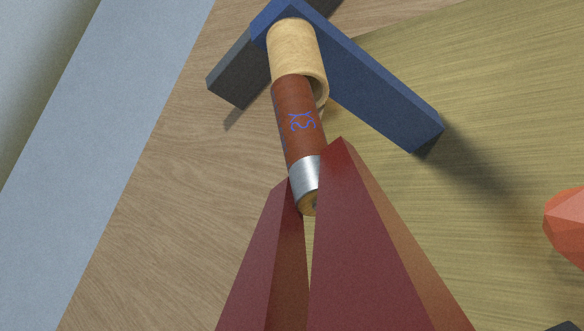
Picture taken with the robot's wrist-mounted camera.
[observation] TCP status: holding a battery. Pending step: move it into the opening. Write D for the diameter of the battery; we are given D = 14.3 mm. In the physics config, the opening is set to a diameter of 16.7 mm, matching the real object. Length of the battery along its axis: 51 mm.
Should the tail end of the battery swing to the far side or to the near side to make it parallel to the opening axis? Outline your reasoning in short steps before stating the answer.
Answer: If it were straight, the battery would be seen about 40° from end-on
It's seen about 43° from end-on
Its tail end leans 43 - 40 = 3° to the far side, so its tip points to the near side
Answer: near side
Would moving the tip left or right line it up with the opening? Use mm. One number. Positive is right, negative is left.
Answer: 3.9
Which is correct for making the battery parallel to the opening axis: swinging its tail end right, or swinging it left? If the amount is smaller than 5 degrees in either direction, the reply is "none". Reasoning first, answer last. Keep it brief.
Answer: Tip at (290, 88)
30 mm back along its center line: (306, 152)
If it were straight, that would be at (301, 149)
The difference has a component of 4.9 px right
At about 3.17 px/mm, that's 4.9 / 3.17 = 1.5 mm
Its tail end leans asin(1.5 / 30) = 3° that way, so its tip points left
Answer: none
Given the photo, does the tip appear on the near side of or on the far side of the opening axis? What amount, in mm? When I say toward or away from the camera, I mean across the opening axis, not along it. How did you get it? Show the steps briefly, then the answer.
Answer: Tip at (290, 88), opening at (301, 94)
Gap along the axis ≈ 9.6 mm
Pushed straight in, it lands at (287, 71)
Its miss has a component of 25.1 px to the near side
Scale that way ≈ 2.09 px/mm
Offset = 25.1 / 2.09 = 12.0 mm
Answer: 12.0 mm to the near side
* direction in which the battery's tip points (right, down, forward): [-0.18, -0.76, 0.63]
